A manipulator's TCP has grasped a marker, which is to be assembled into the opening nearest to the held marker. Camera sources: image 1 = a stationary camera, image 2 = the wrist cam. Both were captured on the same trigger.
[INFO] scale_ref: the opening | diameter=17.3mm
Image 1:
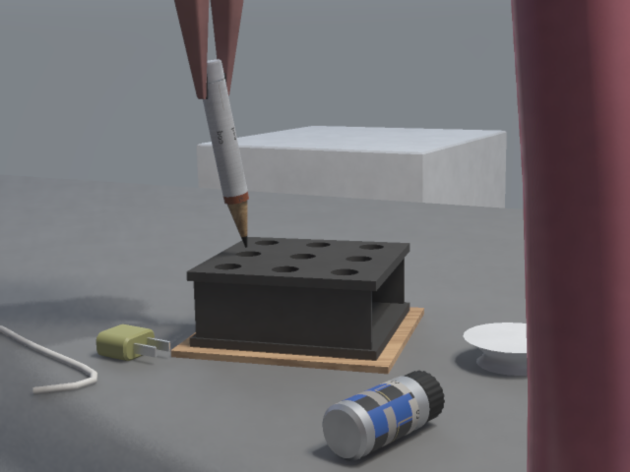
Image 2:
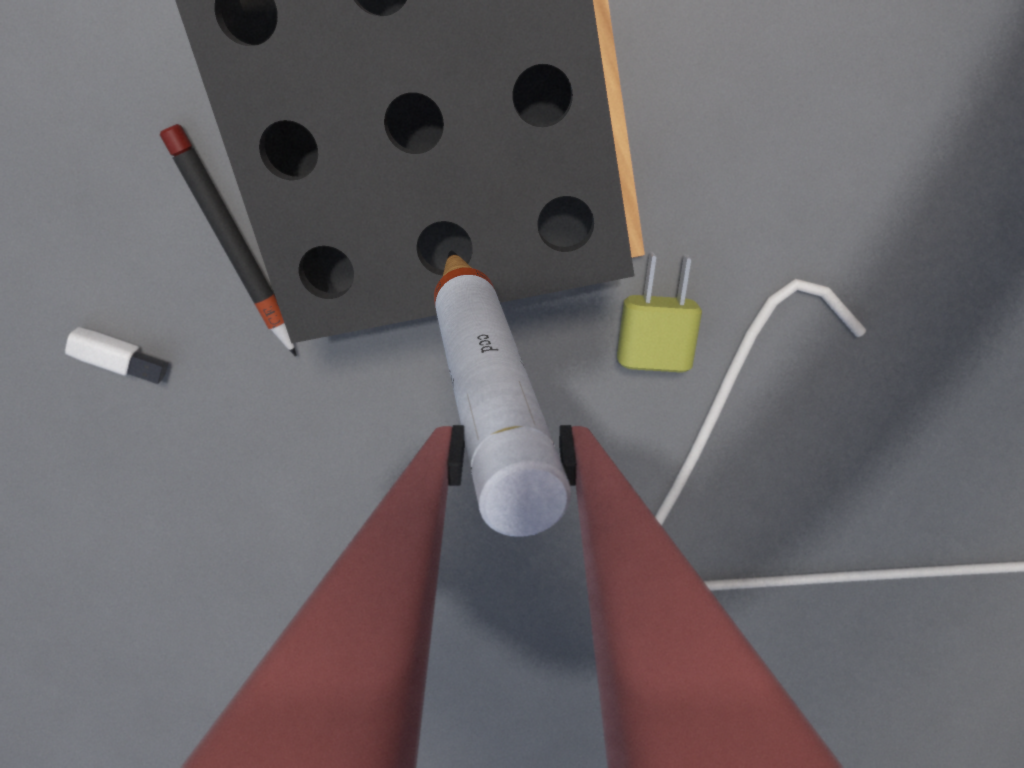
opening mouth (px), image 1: [248, 253]
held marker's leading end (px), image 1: [246, 247]
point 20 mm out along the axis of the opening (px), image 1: [247, 224]
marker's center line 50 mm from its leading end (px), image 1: [231, 175]
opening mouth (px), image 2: [444, 248]
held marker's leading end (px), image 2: [451, 253]
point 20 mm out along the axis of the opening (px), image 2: [439, 267]
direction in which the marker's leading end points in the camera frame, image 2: [-0.17, -0.49, 0.86]
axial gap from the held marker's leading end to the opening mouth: 5 mm
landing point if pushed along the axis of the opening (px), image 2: [452, 248]
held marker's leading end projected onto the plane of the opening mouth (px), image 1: [246, 254]

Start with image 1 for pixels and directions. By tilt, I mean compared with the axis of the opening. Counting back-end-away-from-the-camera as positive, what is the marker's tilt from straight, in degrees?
-6 degrees

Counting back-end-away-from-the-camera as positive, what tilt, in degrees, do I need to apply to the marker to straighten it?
6 degrees

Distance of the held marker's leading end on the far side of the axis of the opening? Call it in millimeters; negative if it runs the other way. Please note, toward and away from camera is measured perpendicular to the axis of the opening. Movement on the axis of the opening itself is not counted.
-2

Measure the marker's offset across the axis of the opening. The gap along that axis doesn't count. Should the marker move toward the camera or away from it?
away

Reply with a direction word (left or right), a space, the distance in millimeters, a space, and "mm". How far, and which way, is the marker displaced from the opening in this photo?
left 1 mm

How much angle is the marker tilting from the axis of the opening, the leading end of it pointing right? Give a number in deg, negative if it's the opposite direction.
9
